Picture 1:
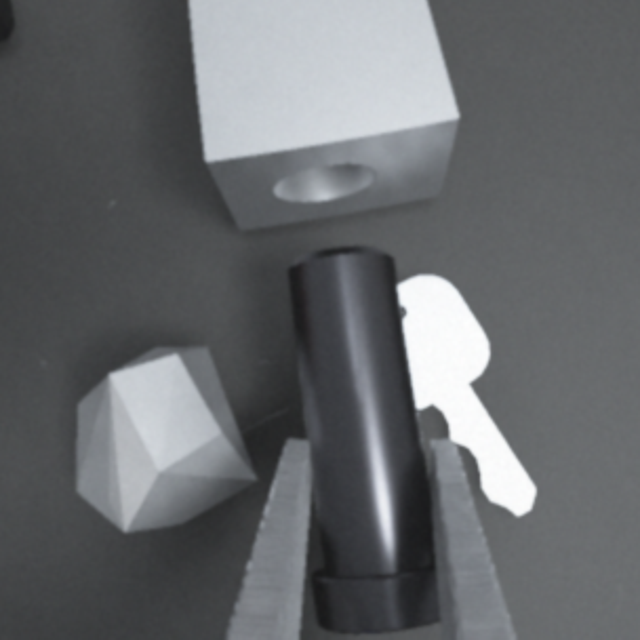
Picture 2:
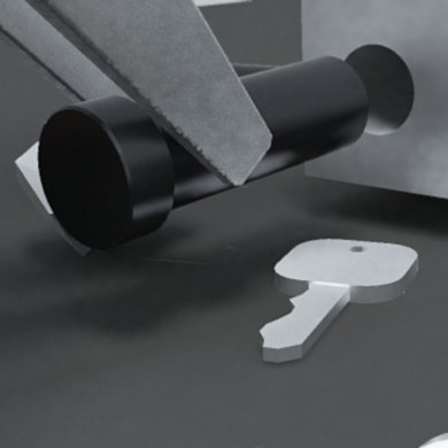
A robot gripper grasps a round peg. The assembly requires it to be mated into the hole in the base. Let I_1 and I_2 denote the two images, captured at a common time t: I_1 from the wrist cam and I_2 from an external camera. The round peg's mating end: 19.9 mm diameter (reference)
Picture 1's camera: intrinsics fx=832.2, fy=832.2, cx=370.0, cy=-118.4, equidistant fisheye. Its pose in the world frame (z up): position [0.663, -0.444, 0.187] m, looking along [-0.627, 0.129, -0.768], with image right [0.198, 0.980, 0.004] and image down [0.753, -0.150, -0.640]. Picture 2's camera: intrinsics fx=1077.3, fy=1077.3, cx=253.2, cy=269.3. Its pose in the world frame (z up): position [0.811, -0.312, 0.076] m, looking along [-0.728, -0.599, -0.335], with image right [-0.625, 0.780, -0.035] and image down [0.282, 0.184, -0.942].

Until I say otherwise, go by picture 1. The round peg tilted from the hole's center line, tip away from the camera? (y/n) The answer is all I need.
no
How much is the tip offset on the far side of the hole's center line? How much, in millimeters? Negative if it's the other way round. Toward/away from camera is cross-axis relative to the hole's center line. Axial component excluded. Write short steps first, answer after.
Picture 1: tip at (339, 256), hole at (325, 183)
Picture 2: tip at (336, 101), hole at (374, 89)
Let g be the gap along the axis, d the offset away from picture 1's camera, and s the offset to the right in picture 1
s ≈ 0.0 mm
In picture 1 it looks 14.1 mm out along the axis: 0.94 g + 0.33 d = 14.1
In picture 2 it looks 0.0 mm across the axis (down is positive): 0.95 d + 0.3 s = 0.0
Solving: g = 15.0 mm, d = 0.0 mm
Answer: 0.0
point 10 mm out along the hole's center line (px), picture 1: (335, 231)
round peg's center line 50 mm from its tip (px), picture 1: (376, 518)
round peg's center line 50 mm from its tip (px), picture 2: (164, 154)
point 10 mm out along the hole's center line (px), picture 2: (349, 97)
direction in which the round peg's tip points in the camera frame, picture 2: [0.67, -0.30, 0.68]
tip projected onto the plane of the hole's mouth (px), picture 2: (374, 90)
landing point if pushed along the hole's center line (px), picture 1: (325, 183)
